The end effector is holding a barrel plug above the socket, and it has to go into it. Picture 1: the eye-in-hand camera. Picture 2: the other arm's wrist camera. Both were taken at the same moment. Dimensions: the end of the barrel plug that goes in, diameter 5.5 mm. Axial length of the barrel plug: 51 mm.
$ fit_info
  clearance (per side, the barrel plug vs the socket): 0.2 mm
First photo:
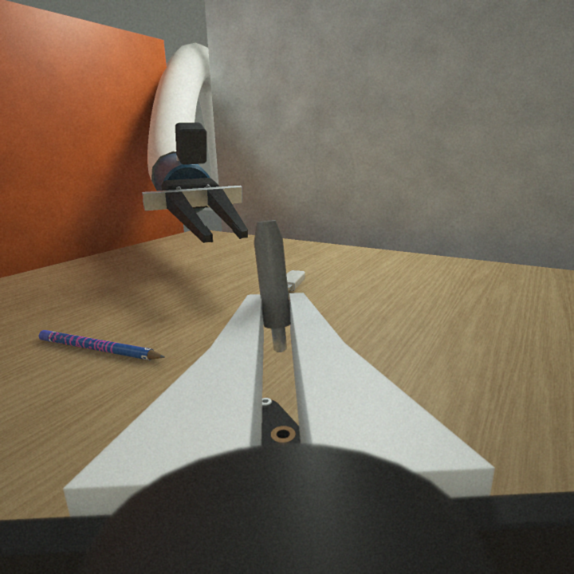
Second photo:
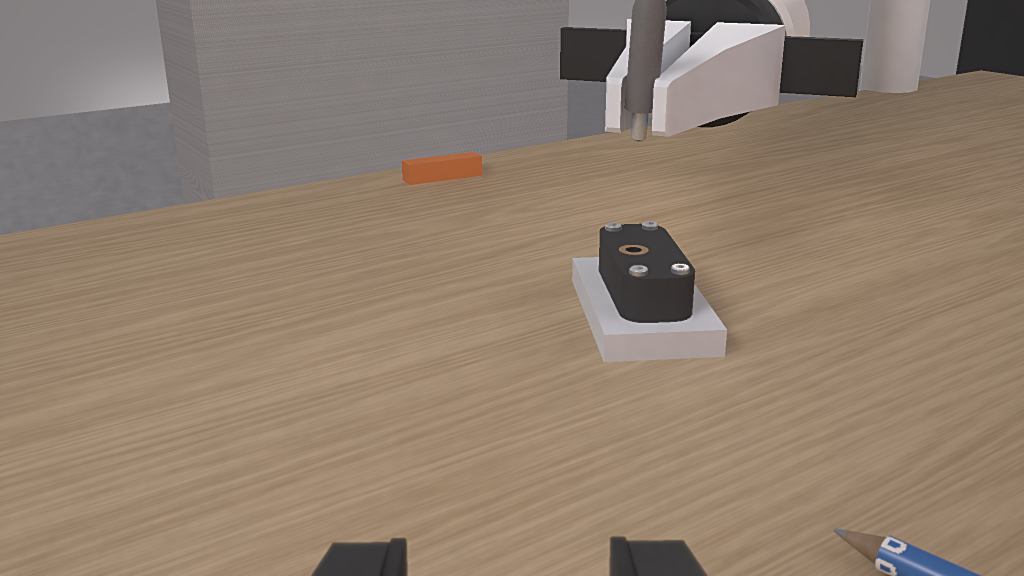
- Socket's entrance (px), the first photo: (283, 434)
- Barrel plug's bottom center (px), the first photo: (280, 350)
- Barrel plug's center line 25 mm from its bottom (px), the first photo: (273, 289)
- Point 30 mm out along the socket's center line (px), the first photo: (281, 372)
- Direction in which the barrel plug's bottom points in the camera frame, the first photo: [0.10, 0.97, 0.22]
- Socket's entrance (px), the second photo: (633, 249)
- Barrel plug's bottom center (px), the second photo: (638, 139)
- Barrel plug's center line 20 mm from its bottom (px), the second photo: (643, 81)
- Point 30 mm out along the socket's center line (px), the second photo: (637, 167)
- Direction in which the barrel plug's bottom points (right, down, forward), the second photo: [-0.02, 0.87, 0.49]
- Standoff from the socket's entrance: 40 mm
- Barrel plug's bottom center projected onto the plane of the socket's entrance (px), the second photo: (633, 249)
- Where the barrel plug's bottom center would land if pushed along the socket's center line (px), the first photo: (283, 434)
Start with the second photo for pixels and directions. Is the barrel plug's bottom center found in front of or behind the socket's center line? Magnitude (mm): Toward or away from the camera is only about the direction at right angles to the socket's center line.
0 mm
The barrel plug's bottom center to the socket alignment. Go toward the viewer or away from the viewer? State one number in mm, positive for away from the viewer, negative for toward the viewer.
0
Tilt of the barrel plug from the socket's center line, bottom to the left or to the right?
Left
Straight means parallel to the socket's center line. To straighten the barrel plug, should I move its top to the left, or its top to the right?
Top to the left
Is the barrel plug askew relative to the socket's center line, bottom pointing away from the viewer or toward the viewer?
Away
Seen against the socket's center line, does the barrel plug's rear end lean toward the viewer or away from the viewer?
Toward
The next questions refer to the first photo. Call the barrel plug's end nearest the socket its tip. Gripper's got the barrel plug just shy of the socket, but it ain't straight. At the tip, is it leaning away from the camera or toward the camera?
Toward
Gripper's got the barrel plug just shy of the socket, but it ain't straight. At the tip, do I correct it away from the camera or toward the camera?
Away
